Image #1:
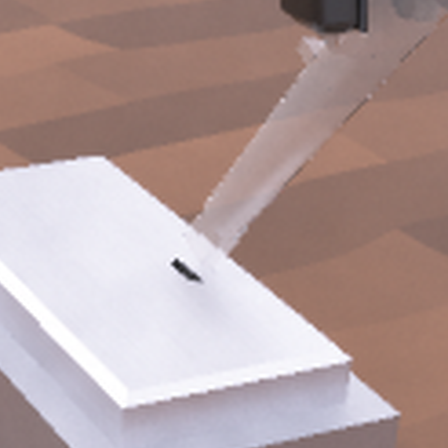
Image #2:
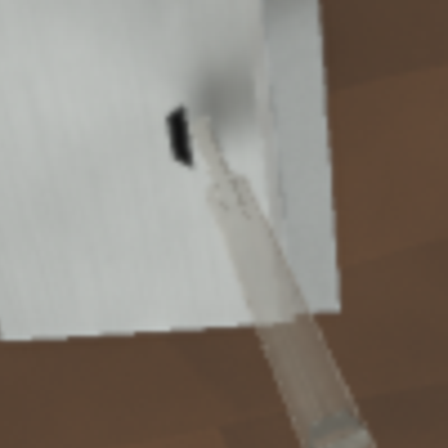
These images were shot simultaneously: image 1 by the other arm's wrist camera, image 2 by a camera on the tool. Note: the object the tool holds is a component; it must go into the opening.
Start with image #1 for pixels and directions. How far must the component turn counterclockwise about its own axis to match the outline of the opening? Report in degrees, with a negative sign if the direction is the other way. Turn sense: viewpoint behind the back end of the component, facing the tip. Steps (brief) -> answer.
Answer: Across its tip, its midline runs from [183, 230] to [207, 271]
Matched to the opening, that would run from [186, 230] to [204, 270]
So it's rolled about 7° counterclockwise
So: -7
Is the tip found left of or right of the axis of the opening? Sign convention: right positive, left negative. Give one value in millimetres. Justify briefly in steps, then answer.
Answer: Tip at [195, 250], opening at [185, 271]
Gap along the axis ≈ 2.0 mm
Pushed straight in, it lands at [194, 263]
Its miss has a component of 8.5 px right
Scale that way ≈ 7.07 px/mm
Offset = 8.5 / 7.07 = 1.2 mm
So: +1.2
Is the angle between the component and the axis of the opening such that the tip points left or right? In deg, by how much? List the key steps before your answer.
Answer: Tip at [195, 250]
30 mm back along its center line: [317, 104]
If it were straight, that would be at [209, 49]
The difference has a component of 111.0 px right
At about 7.47 px/mm, that's 111.0 / 7.47 = 14.9 mm
Its back end leans asin(14.9 / 30) = 30° that way, so its tip points left
So: 30° left
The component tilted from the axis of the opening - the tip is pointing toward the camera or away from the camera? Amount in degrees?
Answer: 12° away
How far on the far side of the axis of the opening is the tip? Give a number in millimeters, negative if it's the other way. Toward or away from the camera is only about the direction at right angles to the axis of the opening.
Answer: +2.9
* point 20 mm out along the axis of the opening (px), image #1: [194, 139]
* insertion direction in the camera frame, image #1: [0.01, 0.85, 0.53]
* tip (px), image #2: [202, 134]
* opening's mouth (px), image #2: [179, 137]
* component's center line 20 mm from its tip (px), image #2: [280, 312]
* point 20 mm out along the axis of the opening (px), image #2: [176, 278]
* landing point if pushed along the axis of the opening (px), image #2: [202, 121]
